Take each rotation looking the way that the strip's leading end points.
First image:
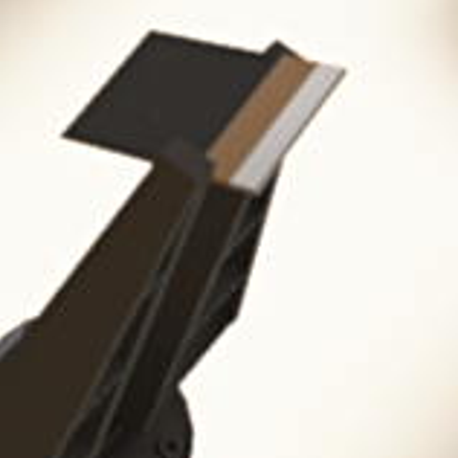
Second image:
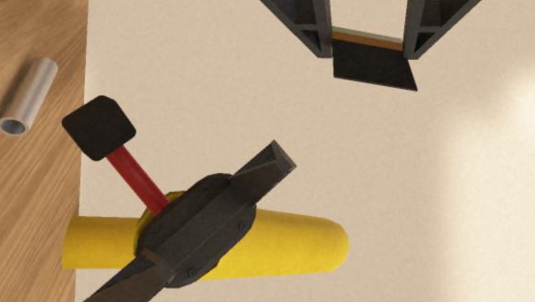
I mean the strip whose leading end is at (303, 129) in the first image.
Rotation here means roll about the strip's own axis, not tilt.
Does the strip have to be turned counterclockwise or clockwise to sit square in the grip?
counterclockwise

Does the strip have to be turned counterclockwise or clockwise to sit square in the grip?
counterclockwise
